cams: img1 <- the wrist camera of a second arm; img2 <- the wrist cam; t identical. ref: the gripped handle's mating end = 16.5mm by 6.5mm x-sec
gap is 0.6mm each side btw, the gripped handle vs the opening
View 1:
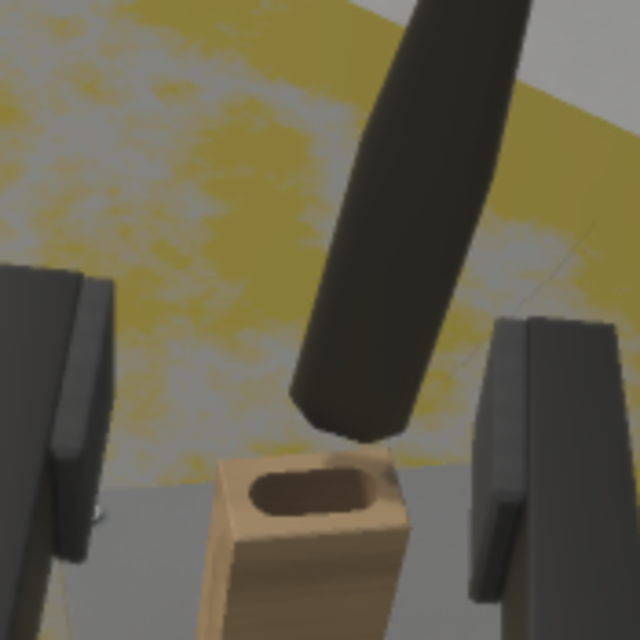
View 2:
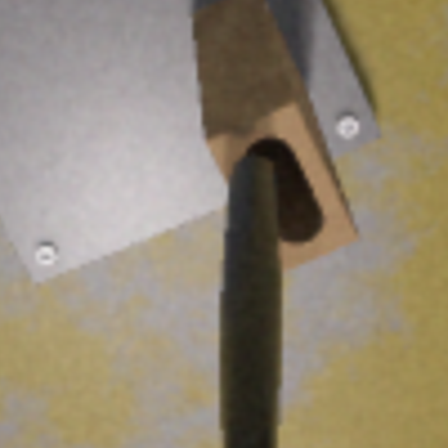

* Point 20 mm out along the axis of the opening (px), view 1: [331, 395]
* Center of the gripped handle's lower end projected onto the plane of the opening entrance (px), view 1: [334, 467]
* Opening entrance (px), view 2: [283, 191]
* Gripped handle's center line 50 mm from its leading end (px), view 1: [432, 140]
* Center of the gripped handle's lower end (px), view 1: [342, 426]

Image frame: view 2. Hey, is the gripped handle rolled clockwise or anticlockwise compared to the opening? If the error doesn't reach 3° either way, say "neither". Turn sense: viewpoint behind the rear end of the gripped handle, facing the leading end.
Clockwise

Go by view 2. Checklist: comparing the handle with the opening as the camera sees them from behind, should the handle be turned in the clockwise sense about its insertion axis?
No
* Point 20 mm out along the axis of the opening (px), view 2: [297, 247]

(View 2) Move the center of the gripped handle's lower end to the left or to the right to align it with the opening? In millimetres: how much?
Right, 4.6 mm

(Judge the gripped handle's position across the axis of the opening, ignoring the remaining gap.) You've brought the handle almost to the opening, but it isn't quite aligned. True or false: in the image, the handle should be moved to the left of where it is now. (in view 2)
False
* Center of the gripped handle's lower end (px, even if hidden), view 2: [252, 204]

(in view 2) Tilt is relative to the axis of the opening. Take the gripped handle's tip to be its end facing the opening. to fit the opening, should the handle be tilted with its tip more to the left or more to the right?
left

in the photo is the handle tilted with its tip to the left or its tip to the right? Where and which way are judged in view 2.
right

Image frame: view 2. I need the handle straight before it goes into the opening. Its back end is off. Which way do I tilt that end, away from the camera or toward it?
Away from the camera.

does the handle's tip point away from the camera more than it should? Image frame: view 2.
yes
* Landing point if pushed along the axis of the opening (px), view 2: [248, 181]

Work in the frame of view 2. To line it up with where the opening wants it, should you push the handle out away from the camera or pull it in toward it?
Push out

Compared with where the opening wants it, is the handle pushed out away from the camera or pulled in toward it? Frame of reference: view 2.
Pulled in
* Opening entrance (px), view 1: [314, 491]
